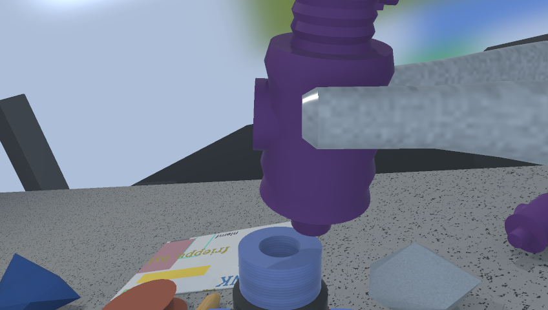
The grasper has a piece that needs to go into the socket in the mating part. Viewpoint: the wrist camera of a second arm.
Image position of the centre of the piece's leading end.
x=310, y=224

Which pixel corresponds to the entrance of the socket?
x=280, y=245

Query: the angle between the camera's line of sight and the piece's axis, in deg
53°

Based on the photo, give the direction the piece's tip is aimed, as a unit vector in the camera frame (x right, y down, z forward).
[-0.05, 0.88, 0.47]

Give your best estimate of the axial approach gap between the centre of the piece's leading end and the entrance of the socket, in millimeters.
4.9 mm

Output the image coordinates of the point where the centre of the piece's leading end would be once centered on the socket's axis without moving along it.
x=279, y=224

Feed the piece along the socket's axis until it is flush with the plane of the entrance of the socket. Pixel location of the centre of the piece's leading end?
x=310, y=245

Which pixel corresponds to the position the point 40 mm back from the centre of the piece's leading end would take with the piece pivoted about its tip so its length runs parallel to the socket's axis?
x=314, y=15

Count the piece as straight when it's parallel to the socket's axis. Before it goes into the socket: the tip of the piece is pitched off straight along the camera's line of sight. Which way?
Away from the lens

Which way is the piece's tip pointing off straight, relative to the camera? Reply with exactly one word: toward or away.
away
